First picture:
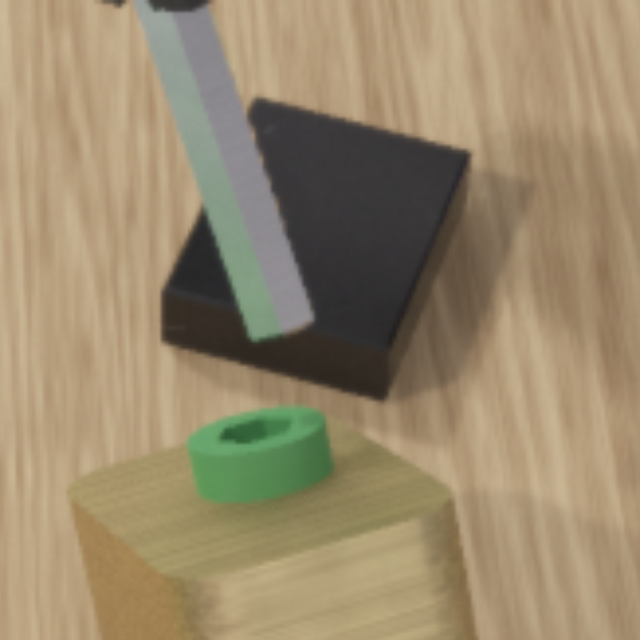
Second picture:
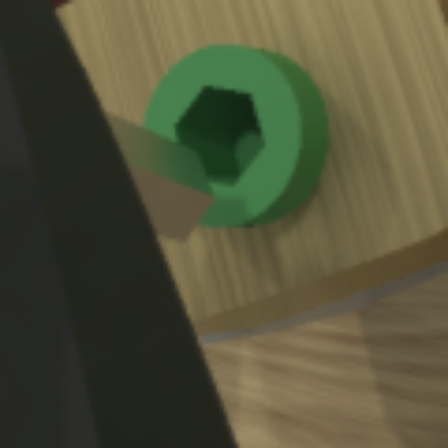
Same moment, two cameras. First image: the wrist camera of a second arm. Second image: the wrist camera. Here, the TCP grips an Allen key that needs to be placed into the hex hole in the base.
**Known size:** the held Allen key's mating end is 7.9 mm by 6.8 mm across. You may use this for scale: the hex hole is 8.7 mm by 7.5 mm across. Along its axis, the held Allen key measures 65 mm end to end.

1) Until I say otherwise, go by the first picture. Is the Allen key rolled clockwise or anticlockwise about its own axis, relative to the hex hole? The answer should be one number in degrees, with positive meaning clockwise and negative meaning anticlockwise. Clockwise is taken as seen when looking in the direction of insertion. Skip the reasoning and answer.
-10
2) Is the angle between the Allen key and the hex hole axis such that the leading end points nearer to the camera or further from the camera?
Nearer
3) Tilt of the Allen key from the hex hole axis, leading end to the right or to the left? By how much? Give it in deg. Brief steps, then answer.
Leading end at (284, 330)
30 mm back along its center line: (186, 44)
If it were straight, that would be at (228, 36)
The difference has a component of 43.0 px to the left
At about 10.07 px/mm, that's 43.0 / 10.07 = 4.3 mm
Its rear end leans asin(4.3 / 30) = 8° that way, so its leading end points to the right
So: 8° right
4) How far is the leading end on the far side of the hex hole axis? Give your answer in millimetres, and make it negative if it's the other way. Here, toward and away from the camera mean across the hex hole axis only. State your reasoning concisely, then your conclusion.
The first picture: leading end at (284, 330), hex hole at (255, 430)
The second picture: leading end at (169, 196), hex hole at (218, 135)
Let g be the gap along the axis, d the offset away from the first picture's camera, and s the offset to the right in the first picture
s ≈ 5.0 mm
In the first picture it looks 9.3 mm out along the axis: 0.96 g + 0.28 d = 9.3
In the second picture it looks 3.2 mm out along the axis: 0.49 g - 0.87 d - 0.11 s = 3.2
Solving: g = 9.4 mm, d = 1.0 mm
So: 1.0
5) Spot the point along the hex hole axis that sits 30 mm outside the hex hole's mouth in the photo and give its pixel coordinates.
(198, 143)
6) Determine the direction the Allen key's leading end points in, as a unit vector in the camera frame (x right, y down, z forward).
[0.32, 0.88, 0.34]
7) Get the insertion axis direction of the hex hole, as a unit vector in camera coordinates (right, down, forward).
[0.17, 0.88, 0.44]
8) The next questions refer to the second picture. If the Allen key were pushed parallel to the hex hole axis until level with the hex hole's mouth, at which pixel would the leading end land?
(230, 197)
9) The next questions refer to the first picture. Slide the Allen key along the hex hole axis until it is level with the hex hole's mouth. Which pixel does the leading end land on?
(301, 418)
